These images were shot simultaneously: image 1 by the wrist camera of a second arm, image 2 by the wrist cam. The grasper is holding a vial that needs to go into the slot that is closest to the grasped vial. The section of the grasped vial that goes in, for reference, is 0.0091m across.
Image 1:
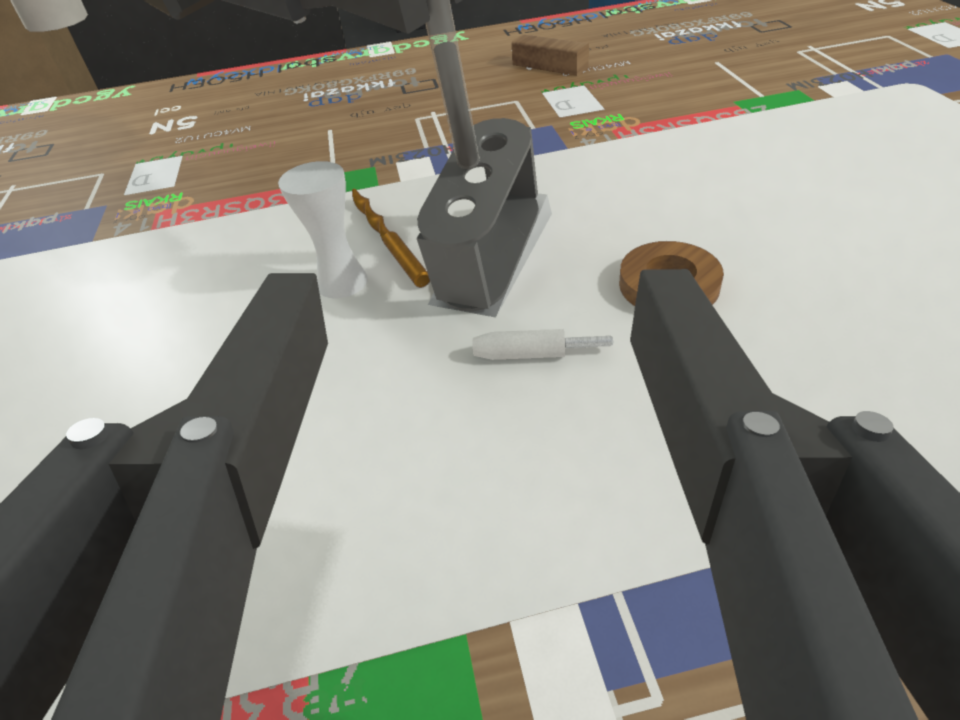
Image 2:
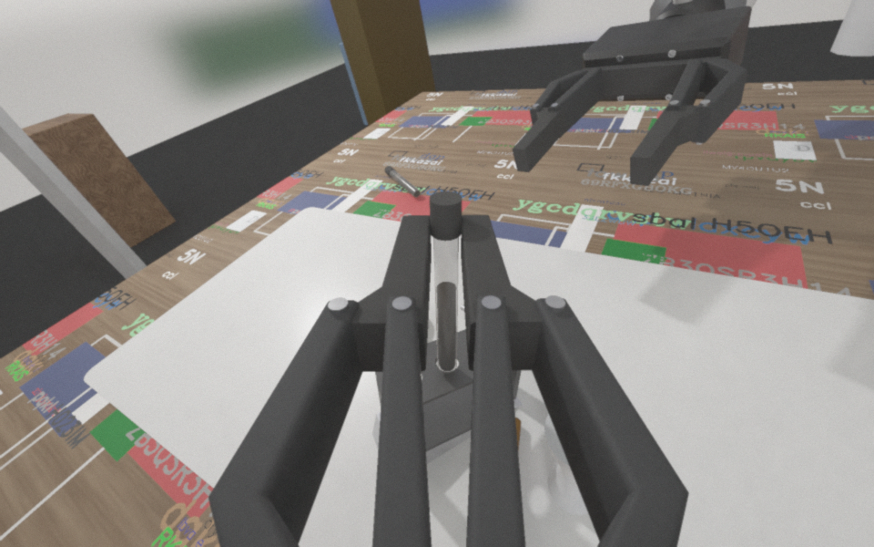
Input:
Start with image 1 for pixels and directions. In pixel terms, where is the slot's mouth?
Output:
(477, 172)
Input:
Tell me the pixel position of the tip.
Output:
(468, 162)
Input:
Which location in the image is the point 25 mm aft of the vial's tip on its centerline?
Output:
(457, 106)
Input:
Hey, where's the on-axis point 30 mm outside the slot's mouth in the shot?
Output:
(464, 106)
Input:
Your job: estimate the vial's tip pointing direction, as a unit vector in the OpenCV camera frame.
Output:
[0.16, 0.58, 0.80]
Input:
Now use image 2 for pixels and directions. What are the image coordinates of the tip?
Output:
(447, 366)
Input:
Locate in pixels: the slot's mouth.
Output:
(447, 361)
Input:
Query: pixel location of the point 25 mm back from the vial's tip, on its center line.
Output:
(446, 328)
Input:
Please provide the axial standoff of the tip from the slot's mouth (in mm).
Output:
2.5
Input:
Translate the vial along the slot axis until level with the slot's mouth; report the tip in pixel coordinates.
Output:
(447, 369)
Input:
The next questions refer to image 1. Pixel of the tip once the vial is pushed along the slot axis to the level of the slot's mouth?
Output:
(469, 167)
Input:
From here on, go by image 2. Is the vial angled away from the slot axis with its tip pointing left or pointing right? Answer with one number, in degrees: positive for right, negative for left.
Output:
1
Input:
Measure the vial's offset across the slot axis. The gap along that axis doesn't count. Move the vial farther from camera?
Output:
Yes
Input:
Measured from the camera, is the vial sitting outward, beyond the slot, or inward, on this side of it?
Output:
Inward
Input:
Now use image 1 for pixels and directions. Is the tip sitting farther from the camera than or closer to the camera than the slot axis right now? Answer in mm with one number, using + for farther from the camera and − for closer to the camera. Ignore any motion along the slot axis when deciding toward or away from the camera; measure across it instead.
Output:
4.1
